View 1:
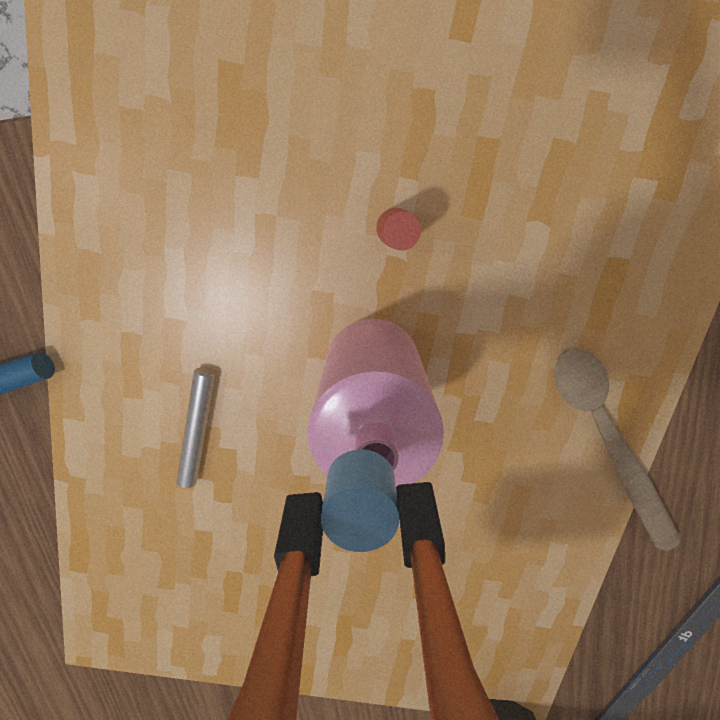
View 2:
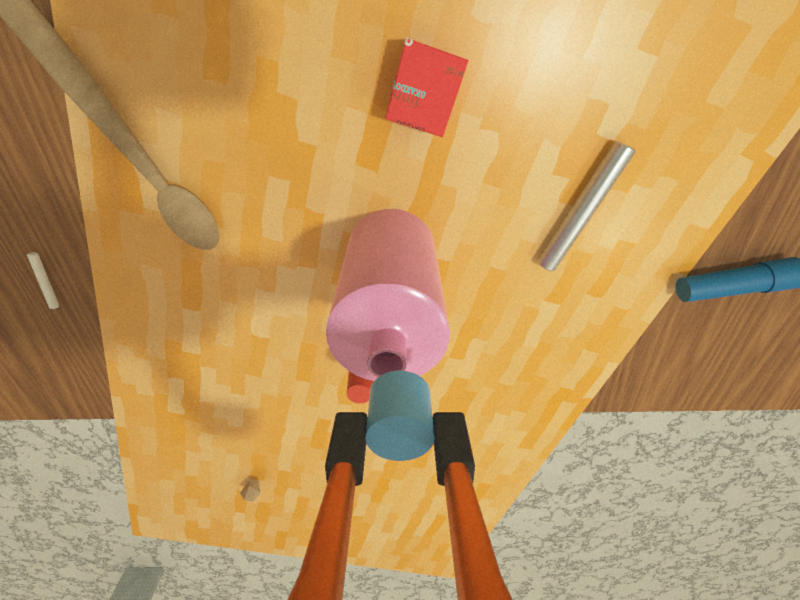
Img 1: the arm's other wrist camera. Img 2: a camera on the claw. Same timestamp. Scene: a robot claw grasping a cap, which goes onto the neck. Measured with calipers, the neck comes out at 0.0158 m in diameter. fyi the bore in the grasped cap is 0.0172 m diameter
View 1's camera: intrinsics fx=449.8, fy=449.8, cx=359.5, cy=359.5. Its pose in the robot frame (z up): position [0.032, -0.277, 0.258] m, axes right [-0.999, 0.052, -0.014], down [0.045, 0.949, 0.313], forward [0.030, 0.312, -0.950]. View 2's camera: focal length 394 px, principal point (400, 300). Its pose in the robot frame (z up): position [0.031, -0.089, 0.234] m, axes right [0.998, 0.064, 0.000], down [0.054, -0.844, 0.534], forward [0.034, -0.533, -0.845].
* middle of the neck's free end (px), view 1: (376, 459)
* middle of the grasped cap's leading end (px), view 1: (360, 479)
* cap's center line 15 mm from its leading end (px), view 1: (360, 507)
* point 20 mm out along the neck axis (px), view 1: (377, 492)
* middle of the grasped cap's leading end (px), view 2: (400, 392)
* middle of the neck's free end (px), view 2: (386, 364)
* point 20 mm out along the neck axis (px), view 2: (385, 403)
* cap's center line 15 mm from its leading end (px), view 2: (400, 425)
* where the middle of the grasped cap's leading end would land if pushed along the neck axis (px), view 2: (400, 367)
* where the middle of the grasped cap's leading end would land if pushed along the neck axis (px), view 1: (361, 457)

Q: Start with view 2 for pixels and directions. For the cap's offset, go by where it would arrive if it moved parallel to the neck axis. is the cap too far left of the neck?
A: no

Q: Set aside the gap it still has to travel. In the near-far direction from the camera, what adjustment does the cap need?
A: Move it nearer the camera.

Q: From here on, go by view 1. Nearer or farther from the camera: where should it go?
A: farther

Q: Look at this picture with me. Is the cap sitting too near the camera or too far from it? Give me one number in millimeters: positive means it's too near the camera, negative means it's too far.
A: +0.7 mm

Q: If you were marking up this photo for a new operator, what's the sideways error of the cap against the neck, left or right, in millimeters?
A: Left, 5.3 mm

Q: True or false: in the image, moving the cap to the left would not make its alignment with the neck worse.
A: False
